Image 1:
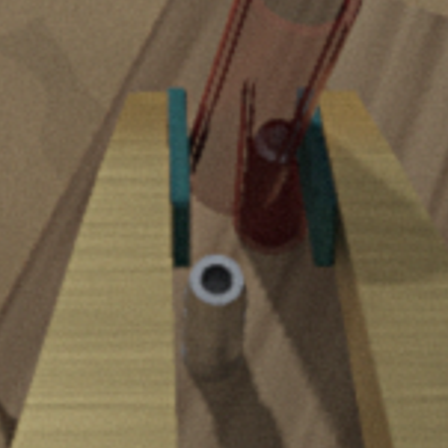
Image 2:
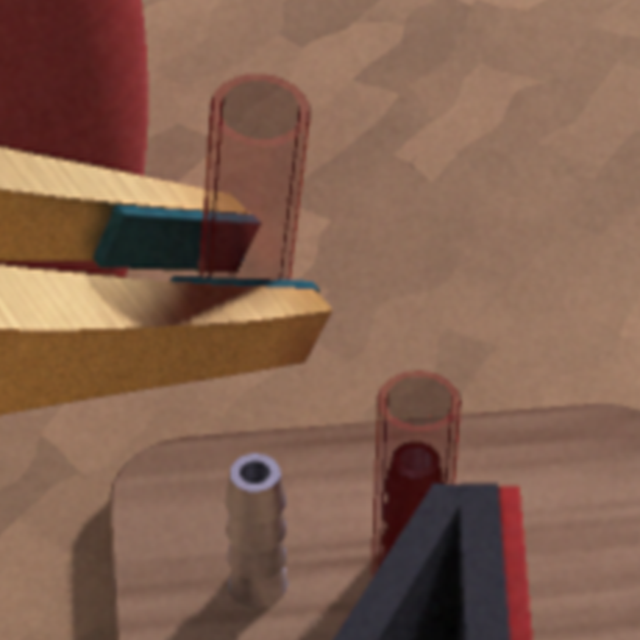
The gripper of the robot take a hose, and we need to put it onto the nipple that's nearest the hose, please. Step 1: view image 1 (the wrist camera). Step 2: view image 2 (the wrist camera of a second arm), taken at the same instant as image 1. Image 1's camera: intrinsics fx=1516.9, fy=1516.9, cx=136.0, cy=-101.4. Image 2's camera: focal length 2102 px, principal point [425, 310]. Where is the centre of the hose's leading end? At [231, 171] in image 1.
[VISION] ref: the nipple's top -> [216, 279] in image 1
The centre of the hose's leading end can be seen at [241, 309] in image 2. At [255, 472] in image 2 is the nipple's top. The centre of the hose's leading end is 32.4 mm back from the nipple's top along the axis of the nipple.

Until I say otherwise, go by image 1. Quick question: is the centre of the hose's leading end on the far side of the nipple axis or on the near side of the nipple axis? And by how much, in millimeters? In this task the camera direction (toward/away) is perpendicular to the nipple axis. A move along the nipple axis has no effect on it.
1.6 mm to the near side
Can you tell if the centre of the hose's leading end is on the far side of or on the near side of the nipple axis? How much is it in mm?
1.6 mm to the near side
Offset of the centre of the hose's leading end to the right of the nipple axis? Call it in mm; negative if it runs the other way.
0.9
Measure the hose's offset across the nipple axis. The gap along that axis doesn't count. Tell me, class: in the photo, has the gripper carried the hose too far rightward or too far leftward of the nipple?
It has carried it too far rightward.
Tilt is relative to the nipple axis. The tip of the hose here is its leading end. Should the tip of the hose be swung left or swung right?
It should be swung right.
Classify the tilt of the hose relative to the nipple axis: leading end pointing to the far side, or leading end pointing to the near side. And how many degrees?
1.1° to the near side
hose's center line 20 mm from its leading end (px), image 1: [267, 76]
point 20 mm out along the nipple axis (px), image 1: [221, 208]
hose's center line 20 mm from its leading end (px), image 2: [251, 204]
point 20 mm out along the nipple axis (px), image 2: [252, 370]
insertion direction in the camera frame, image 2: [-0.04, 0.72, 0.70]
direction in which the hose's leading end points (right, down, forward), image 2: [-0.13, 0.62, 0.77]
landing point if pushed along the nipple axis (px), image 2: [246, 480]
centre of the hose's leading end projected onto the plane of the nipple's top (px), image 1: [222, 292]
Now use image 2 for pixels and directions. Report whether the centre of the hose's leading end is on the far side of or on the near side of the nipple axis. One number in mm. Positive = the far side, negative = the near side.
-1.5
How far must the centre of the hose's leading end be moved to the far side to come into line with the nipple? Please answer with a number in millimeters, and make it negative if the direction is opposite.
1.5
